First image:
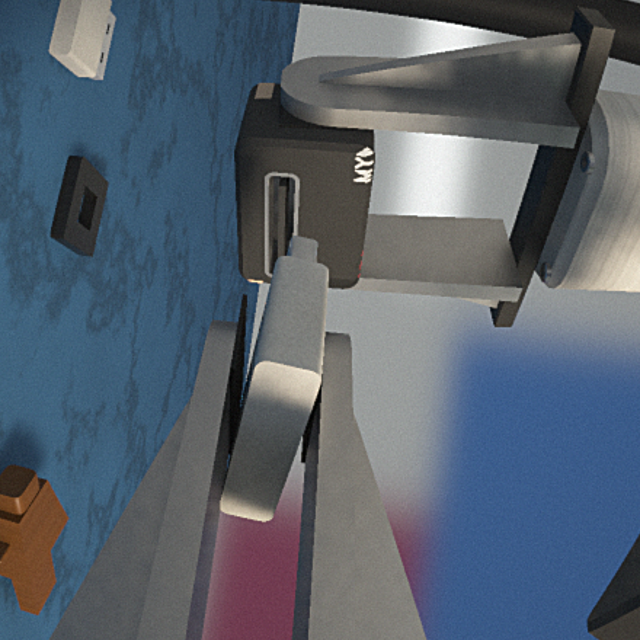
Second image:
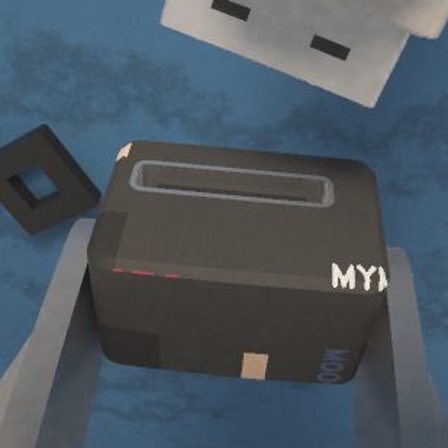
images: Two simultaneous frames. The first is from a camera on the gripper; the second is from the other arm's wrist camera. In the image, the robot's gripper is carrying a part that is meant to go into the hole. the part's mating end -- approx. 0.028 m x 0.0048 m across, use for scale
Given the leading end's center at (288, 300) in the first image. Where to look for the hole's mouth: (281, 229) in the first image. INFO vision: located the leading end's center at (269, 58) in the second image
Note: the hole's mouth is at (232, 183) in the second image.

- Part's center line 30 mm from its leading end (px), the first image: (270, 413)
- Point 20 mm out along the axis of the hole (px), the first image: (271, 297)
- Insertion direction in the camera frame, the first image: [0.10, -0.70, 0.71]
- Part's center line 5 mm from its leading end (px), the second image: (282, 23)
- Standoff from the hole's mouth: 24 mm
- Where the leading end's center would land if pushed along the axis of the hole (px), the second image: (254, 201)
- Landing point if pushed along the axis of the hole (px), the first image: (297, 218)
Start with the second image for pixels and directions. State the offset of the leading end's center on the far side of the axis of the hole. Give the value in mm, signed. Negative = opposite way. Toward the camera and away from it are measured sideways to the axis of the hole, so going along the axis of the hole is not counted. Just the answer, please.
-4
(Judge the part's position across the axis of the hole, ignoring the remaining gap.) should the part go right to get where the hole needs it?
no
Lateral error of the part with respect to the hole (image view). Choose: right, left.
Right
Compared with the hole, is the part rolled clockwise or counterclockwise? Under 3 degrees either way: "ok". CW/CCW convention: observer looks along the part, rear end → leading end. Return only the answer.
Clockwise
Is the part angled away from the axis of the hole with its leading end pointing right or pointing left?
Left
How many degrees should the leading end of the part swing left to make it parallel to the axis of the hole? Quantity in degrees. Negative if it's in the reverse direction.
-13.3
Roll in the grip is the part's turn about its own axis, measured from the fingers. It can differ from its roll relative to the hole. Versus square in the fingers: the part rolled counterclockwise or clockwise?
Clockwise
